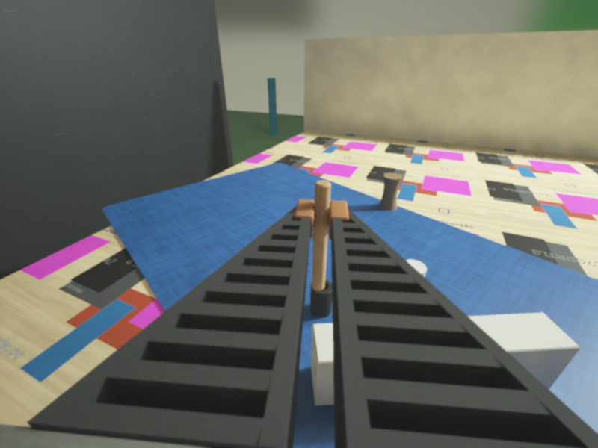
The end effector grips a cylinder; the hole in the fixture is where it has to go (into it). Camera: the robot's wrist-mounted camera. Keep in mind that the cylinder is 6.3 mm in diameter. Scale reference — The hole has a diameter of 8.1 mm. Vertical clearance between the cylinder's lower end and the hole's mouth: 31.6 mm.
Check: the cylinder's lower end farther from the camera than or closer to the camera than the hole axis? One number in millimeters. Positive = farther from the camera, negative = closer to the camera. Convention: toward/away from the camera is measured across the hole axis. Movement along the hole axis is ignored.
-36.4

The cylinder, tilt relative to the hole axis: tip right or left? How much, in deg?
0.0°

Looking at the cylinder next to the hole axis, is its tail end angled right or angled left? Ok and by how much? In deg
0.0°

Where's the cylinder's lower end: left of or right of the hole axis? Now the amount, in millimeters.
Left, 2.1 mm
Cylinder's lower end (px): (318, 287)
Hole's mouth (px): (321, 285)
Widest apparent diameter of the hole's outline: 12 px
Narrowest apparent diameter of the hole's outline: 8 px
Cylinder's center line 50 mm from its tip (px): (322, 192)
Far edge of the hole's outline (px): (322, 281)
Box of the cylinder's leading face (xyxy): [313, 283, 323, 290]
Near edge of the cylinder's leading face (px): (317, 290)
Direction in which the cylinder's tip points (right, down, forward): [0.00, 0.87, 0.50]
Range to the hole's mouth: 19.0 cm
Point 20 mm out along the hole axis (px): (323, 261)
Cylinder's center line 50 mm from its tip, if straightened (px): (322, 192)
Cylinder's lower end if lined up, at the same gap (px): (324, 245)
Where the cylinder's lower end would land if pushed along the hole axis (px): (316, 331)
